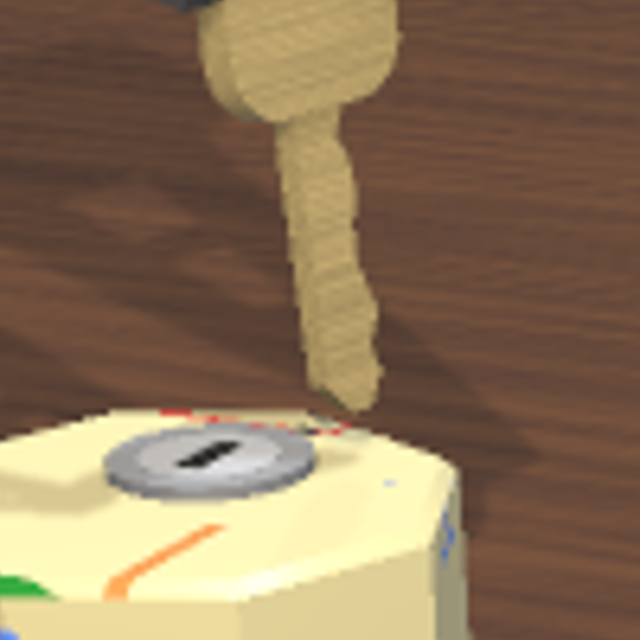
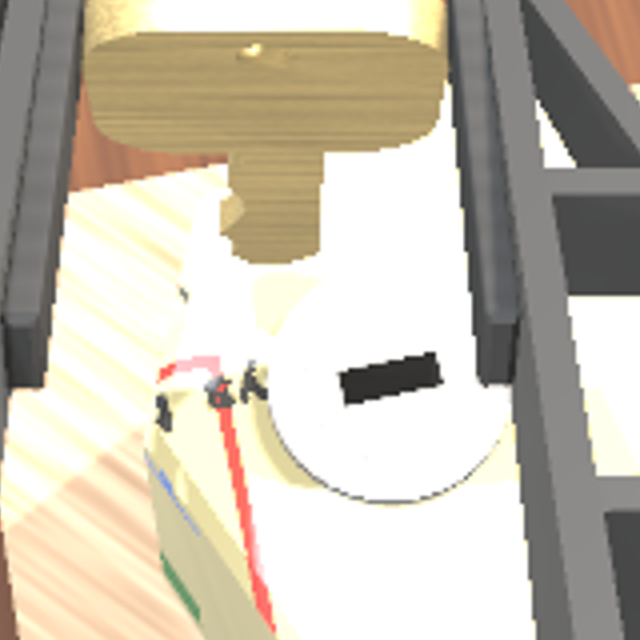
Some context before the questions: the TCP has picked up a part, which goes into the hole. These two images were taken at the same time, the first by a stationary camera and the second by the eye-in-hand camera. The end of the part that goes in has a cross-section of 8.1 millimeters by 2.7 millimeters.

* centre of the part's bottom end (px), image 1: (353, 408)
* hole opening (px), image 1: (209, 455)
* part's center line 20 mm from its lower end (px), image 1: (325, 208)
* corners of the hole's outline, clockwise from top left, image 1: (172, 465), (218, 440), (246, 444), (199, 469)
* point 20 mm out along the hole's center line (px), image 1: (194, 258)
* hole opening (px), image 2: (390, 378)
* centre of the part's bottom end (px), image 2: (269, 249)
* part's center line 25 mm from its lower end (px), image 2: (268, 152)
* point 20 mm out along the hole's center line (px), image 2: (403, 291)
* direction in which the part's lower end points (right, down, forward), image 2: [-0.10, 0.39, 0.92]
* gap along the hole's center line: 3.9 mm
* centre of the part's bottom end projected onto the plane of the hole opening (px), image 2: (269, 267)
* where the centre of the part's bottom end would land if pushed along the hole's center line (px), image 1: (355, 446)

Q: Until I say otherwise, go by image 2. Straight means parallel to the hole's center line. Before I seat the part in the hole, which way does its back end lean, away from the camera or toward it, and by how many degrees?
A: Toward the camera, by 6 degrees.

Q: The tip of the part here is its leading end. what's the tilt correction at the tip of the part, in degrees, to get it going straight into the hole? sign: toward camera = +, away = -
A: +6°

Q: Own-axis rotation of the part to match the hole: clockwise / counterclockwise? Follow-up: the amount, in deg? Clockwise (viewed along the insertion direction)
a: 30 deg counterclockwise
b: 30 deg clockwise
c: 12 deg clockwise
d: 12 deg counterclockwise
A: d

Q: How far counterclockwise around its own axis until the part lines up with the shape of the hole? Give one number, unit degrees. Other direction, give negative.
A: +12

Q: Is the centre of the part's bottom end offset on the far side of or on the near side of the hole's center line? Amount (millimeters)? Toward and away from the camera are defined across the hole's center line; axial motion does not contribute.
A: 9.3 mm to the far side

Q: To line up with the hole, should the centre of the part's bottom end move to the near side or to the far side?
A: near side

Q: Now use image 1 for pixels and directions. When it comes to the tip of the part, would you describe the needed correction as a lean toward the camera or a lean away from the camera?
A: Away

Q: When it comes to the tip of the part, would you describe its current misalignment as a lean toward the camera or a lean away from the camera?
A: Toward
